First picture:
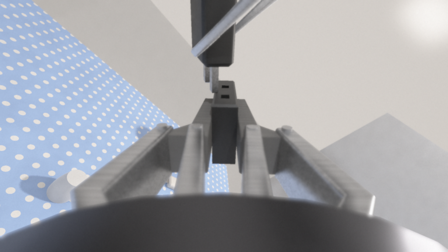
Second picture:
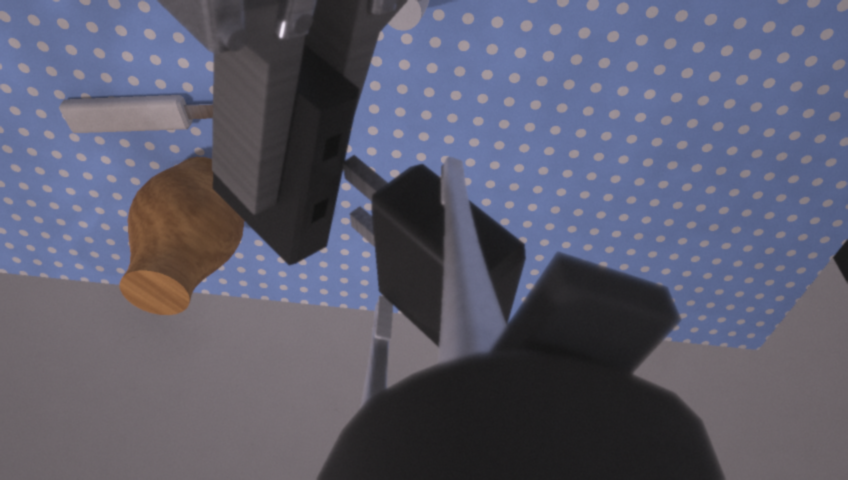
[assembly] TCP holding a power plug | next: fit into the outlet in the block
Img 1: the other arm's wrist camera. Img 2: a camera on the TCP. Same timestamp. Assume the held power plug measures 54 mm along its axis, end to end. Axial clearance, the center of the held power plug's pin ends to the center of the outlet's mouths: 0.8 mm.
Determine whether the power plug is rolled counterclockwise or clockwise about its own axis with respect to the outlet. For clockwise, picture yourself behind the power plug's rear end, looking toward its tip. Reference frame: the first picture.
Counterclockwise

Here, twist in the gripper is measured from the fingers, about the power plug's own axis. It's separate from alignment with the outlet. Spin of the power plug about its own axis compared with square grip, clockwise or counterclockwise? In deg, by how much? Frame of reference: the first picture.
Counterclockwise, 27°

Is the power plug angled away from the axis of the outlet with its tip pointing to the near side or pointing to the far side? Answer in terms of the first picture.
Far side

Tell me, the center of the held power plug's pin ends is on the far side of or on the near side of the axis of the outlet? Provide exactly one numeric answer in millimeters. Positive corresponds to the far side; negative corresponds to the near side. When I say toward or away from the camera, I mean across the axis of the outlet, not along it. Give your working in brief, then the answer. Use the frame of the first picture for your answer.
The first picture: tip at x=210, y=86, outlet at x=225, y=91
The second picture: tip at x=351, y=191, outlet at x=325, y=180
Let g be the gap along the axis, d the offset away from the first picture's camera, and s the offset to the right in the first picture
s ≈ -9.8 mm
In the first picture it looks 3.1 mm out along the axis: 0.96 g + 0.28 d + 0.01 s = 3.1
In the second picture it looks -2.5 mm across the axis (down is positive): 0.6 d + 0.8 s = -2.5
Solving: g = 0.7 mm, d = 8.9 mm
Answer: 8.9

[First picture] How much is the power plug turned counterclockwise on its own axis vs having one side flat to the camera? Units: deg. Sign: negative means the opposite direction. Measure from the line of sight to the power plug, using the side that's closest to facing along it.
12

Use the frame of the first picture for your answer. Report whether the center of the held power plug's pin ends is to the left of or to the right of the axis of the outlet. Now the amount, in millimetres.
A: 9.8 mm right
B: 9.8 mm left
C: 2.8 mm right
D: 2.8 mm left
B

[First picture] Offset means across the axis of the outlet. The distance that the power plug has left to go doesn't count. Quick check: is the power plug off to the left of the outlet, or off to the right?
It's off to the left.

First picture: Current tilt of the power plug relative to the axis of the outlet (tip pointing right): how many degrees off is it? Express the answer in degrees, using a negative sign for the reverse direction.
-1

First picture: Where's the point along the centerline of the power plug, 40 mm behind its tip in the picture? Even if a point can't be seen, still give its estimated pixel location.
x=210, y=18

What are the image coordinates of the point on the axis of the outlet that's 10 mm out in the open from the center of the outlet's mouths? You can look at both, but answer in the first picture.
x=225, y=75

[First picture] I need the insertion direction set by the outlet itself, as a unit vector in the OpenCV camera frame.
[-0.02, 0.90, 0.43]

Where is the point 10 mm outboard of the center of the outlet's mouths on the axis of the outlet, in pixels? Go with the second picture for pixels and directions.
x=351, y=204

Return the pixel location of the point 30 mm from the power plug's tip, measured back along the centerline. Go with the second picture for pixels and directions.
x=428, y=258

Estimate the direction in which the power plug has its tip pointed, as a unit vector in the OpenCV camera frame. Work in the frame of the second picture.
[-0.70, -0.60, 0.38]

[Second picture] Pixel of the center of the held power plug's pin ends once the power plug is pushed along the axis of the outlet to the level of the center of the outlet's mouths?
x=349, y=189

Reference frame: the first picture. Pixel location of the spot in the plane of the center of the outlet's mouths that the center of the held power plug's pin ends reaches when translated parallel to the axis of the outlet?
x=210, y=87

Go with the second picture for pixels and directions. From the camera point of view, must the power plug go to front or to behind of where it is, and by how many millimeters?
To front, 12.9 mm

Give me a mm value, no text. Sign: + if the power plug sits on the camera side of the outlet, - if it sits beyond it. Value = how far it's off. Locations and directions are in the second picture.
-12.9
